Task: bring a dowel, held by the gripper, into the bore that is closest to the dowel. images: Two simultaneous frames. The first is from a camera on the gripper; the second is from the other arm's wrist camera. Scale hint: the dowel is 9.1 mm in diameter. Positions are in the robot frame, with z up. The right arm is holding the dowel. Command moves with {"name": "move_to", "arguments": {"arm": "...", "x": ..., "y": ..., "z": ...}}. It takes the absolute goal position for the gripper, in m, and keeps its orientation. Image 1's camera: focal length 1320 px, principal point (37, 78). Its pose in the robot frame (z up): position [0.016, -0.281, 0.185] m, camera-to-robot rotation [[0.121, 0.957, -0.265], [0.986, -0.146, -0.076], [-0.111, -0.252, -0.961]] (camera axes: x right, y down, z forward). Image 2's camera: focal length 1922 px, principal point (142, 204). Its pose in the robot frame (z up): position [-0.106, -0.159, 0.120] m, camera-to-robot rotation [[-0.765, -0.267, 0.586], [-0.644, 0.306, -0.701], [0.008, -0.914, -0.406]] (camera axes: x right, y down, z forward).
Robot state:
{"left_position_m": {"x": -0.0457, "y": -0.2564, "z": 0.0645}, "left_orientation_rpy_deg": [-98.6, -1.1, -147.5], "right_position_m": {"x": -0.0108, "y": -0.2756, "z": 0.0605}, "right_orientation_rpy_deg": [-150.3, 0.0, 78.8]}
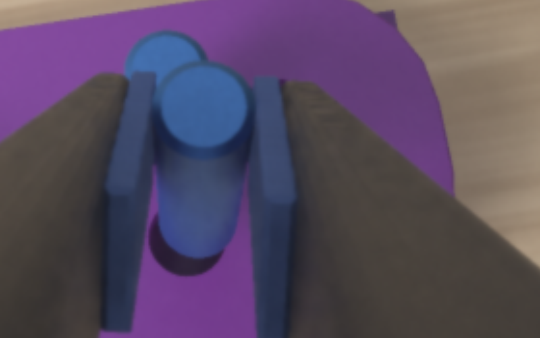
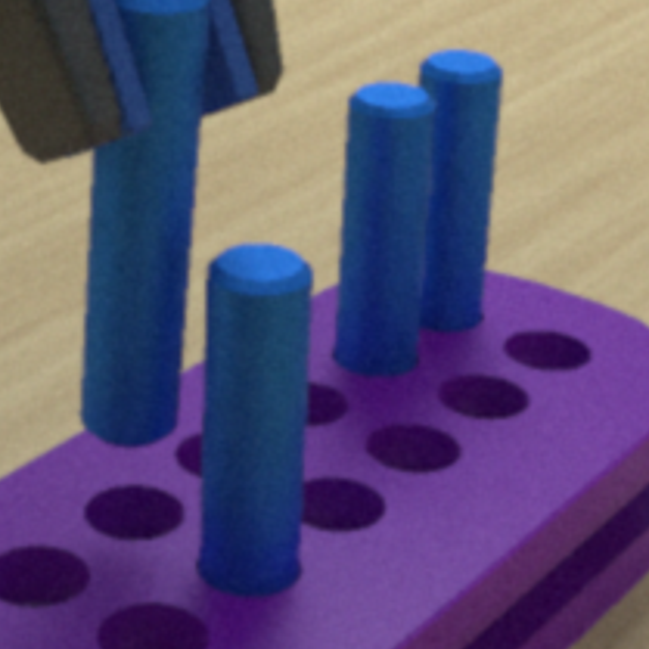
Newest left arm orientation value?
[-98.6, -1.1, -147.5]
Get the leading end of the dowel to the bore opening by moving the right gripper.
{"name": "move_to", "arguments": {"arm": "right", "x": -0.0104, "y": -0.2770, "z": 0.0502}}
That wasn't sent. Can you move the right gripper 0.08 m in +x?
{"name": "move_to", "arguments": {"arm": "right", "x": 0.0692, "y": -0.2756, "z": 0.0605}}
